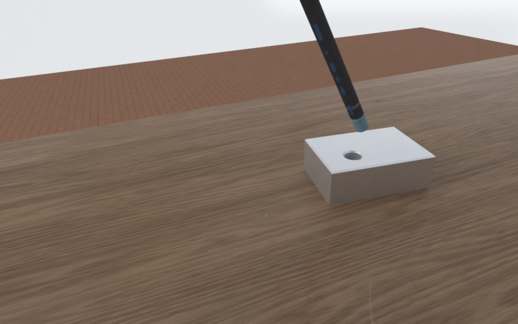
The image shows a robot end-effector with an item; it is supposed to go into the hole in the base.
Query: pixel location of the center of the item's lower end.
(362, 128)

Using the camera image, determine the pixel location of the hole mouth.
(353, 155)

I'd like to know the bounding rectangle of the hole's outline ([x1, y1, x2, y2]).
[344, 151, 361, 159]

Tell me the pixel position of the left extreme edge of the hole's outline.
(344, 154)

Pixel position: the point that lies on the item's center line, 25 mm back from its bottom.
(348, 95)

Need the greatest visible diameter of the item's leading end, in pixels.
11

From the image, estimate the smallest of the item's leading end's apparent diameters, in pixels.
6

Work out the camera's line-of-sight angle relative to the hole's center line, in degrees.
62

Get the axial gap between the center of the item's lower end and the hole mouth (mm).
19

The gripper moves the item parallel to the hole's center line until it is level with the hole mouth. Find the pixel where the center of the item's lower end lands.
(359, 156)

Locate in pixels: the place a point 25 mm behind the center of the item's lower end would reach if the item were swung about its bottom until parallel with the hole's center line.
(367, 86)

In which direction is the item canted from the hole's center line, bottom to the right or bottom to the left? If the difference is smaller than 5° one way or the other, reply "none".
right

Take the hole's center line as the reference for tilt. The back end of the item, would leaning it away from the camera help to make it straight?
Yes

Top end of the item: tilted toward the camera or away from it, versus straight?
Toward

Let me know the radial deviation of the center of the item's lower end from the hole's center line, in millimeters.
4
